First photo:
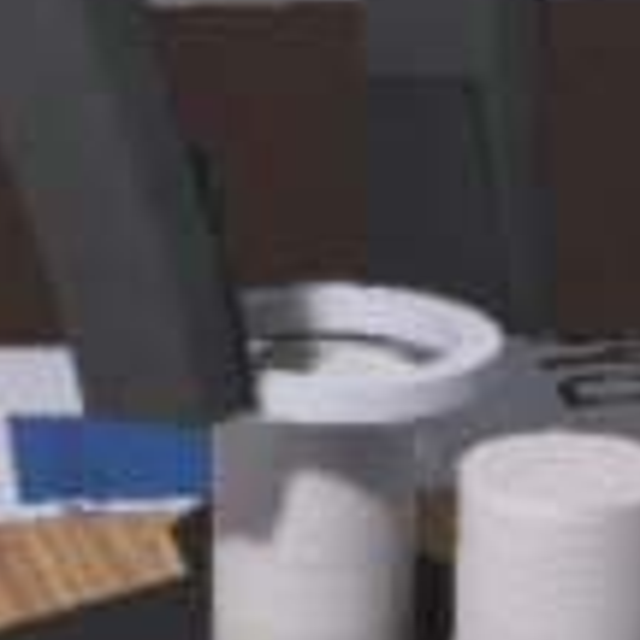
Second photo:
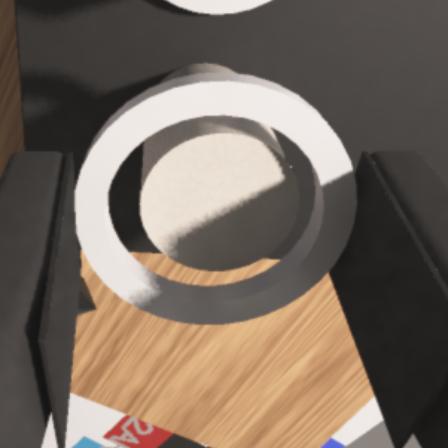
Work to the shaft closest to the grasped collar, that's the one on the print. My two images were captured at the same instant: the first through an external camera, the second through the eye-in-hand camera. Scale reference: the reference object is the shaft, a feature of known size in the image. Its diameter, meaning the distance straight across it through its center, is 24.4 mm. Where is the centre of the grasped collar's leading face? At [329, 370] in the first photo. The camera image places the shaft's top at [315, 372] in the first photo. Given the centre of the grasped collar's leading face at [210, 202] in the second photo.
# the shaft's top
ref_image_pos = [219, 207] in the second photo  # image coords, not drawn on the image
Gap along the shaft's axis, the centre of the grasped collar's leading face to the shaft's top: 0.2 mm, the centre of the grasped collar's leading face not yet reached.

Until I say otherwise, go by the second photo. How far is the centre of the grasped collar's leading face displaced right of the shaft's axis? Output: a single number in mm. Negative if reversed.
-1
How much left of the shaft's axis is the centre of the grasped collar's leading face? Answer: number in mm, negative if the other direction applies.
1
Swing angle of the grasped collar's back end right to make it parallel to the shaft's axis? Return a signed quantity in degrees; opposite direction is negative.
0
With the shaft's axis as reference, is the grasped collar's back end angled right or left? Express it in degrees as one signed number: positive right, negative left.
0
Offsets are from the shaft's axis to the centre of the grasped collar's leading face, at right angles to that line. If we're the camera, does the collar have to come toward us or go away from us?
away from us
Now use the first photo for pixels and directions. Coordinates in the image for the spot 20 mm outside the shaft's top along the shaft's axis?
[318, 216]
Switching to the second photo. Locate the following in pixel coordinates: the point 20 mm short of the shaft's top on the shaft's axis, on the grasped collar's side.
[234, 286]
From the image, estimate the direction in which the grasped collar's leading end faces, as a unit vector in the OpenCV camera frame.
[0.05, -0.48, 0.88]
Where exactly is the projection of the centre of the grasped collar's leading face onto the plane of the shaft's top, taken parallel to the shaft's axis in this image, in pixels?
[210, 202]
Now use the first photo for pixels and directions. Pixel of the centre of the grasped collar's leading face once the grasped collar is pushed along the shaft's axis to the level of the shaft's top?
[329, 372]
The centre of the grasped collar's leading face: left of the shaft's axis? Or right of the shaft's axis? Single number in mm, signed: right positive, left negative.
2
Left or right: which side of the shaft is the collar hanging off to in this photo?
right
